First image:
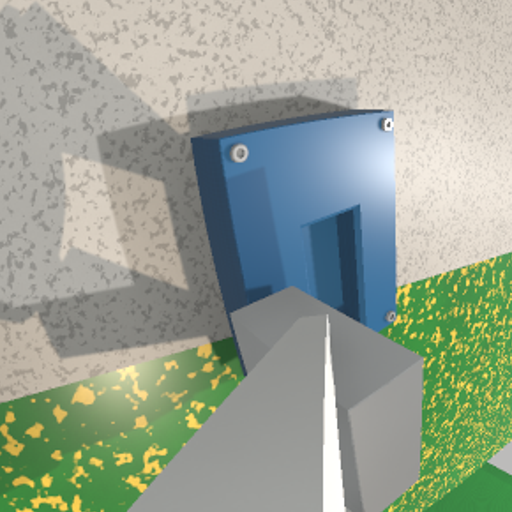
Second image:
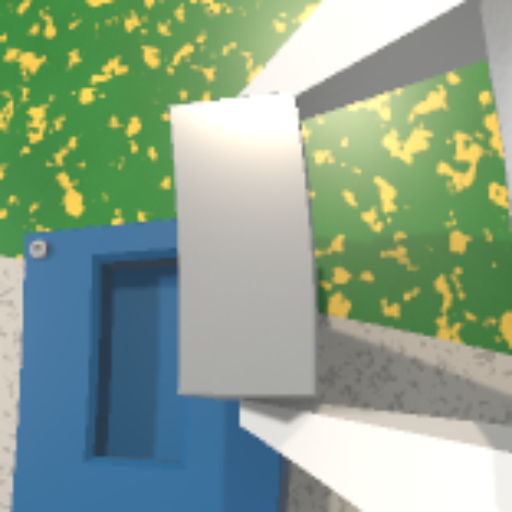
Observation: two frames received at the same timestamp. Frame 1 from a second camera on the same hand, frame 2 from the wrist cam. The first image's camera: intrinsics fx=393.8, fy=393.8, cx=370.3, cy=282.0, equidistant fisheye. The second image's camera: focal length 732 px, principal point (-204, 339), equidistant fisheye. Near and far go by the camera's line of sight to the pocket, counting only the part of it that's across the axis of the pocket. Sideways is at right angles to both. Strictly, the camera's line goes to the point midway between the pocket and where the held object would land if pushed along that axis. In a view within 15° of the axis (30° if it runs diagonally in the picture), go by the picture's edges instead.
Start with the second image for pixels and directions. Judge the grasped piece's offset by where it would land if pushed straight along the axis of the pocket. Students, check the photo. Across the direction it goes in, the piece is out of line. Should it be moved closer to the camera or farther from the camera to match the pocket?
Farther
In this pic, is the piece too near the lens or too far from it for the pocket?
Too near
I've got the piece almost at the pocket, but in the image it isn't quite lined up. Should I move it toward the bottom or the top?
bottom
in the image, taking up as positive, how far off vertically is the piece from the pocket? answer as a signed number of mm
+33 mm
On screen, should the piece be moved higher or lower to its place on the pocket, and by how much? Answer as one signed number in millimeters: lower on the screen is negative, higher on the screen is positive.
-33 mm
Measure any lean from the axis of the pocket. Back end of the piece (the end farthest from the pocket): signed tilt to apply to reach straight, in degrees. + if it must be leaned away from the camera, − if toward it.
4°
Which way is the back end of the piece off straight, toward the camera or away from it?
Toward the camera, by 4°.
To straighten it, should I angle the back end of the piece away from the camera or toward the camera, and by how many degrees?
Away from the camera, 4 degrees
